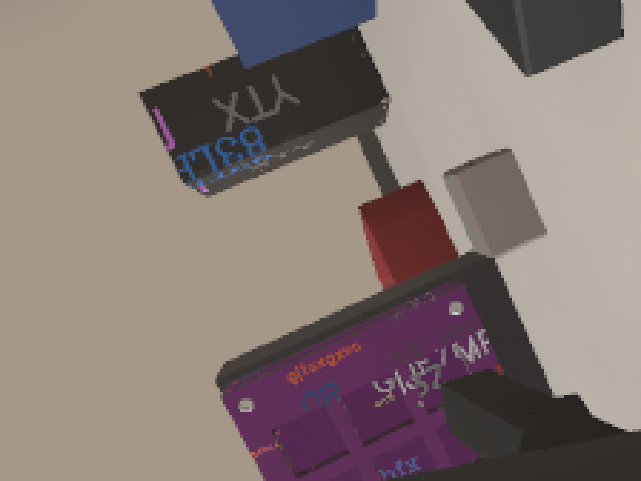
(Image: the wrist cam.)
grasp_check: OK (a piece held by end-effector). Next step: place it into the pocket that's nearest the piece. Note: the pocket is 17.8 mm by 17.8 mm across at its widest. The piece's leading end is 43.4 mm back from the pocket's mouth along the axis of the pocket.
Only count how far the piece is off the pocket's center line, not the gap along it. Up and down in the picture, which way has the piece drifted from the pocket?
Up
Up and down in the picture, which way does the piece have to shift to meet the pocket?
Down
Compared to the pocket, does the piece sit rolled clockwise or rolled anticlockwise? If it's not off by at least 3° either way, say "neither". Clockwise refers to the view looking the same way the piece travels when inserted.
clockwise
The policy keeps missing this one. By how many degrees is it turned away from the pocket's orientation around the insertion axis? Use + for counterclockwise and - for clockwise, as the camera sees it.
-12°
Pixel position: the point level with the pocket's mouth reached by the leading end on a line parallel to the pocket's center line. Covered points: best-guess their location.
(446, 370)
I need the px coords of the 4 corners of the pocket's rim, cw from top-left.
(405, 366), (456, 342), (478, 390), (428, 415)
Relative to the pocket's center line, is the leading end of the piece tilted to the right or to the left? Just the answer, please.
left
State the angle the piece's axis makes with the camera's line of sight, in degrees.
23°
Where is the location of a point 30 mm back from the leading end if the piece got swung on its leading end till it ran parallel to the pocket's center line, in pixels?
(489, 428)
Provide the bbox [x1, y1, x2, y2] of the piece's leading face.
[441, 371, 495, 430]
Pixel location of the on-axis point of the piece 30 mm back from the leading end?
(510, 424)
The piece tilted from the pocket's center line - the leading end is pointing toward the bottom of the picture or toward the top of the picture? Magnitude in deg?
down, 1°
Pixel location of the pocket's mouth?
(442, 378)
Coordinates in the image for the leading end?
(468, 400)
